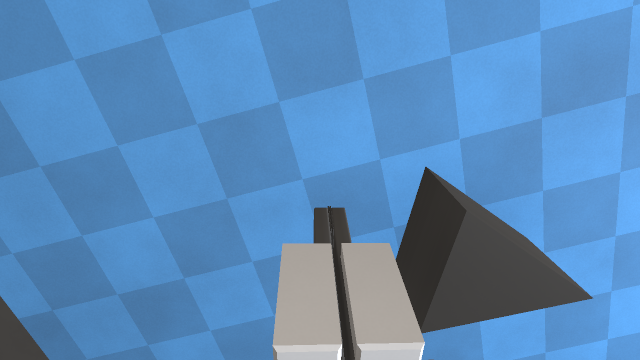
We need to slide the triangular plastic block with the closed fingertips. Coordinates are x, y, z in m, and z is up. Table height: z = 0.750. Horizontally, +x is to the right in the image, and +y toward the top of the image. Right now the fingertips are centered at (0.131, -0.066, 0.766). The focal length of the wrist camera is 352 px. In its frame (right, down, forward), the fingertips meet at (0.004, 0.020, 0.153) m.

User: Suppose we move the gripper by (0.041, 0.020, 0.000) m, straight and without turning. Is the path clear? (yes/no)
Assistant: no
